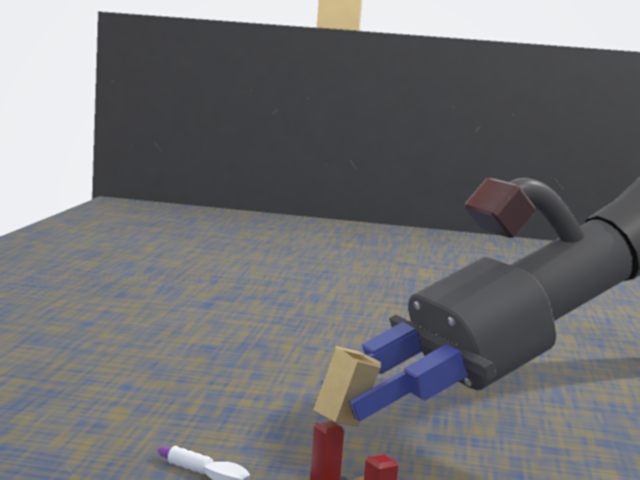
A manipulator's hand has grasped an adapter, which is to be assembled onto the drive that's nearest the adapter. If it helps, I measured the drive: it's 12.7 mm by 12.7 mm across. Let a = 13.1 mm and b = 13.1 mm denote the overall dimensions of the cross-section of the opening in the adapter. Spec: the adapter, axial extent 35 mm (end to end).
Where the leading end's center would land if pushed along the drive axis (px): (335, 423)
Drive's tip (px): (329, 424)

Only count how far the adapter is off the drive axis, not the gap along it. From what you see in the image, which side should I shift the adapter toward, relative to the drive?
The left

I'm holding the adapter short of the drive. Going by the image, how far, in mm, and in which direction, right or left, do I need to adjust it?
3.4 mm, left

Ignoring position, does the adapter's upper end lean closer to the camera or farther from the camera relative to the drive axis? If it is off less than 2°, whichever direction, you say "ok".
Farther
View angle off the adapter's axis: 76°
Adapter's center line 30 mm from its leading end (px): (355, 364)
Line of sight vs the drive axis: 69°

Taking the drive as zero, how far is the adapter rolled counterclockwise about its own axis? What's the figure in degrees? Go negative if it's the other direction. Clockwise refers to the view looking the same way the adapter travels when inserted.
-7
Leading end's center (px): (336, 415)
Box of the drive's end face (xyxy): [316, 419, 342, 429]

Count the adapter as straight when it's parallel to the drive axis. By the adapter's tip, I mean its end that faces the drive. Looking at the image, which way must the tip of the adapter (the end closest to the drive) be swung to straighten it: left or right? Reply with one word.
right

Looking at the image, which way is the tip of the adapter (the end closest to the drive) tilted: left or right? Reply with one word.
left
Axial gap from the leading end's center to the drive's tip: 4.5 mm
